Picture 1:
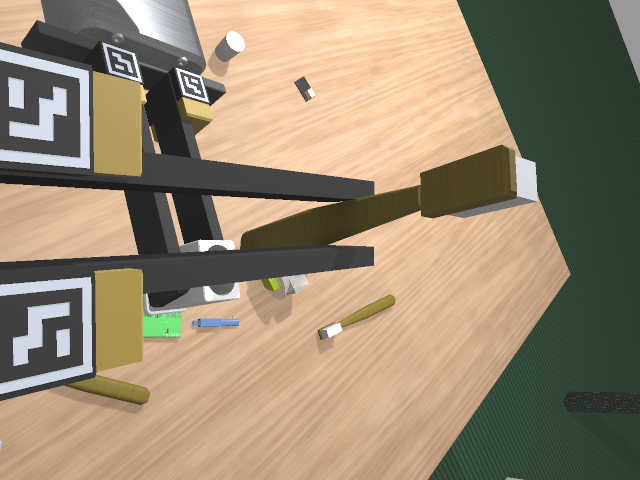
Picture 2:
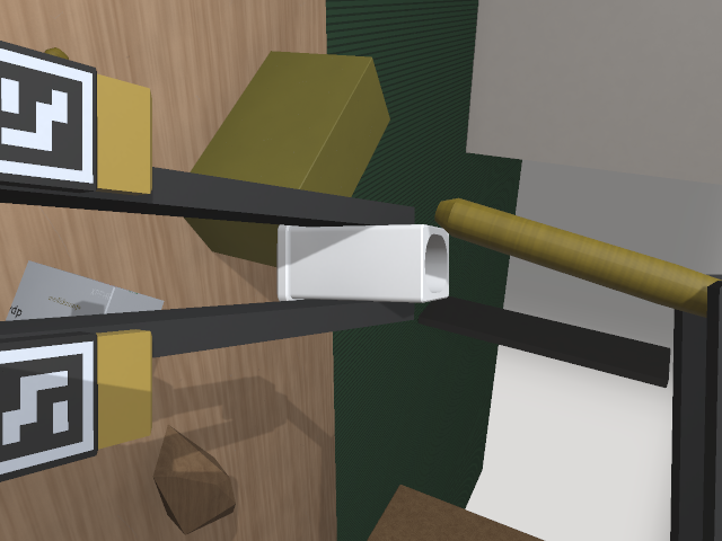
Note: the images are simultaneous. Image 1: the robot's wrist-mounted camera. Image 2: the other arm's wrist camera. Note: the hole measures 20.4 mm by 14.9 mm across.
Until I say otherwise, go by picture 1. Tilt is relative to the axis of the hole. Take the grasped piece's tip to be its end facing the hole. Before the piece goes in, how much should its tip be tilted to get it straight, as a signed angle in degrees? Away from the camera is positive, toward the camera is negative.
-19°

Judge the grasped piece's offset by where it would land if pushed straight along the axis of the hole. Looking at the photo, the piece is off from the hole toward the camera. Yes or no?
No

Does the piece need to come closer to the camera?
Yes.

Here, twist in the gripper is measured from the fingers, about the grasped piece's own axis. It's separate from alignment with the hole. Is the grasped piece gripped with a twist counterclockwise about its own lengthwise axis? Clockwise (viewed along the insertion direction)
No

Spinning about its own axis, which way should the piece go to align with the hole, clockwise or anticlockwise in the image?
It should go anticlockwise.

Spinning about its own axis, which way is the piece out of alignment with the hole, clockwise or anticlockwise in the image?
It's out clockwise.
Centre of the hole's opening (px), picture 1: (220, 269)
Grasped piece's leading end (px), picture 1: (245, 248)
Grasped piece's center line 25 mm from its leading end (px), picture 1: (274, 240)
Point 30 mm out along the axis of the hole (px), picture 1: (275, 257)
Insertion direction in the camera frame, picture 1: [-0.78, 0.18, 0.60]
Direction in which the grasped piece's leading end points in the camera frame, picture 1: [-0.55, 0.14, 0.82]
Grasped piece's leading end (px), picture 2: (440, 212)
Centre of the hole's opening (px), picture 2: (436, 263)
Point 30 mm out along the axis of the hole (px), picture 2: (560, 264)
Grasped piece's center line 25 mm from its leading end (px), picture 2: (543, 245)
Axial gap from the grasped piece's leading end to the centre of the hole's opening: 3.1 mm
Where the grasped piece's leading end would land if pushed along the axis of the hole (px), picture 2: (427, 213)
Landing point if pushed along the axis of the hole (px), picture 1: (240, 250)
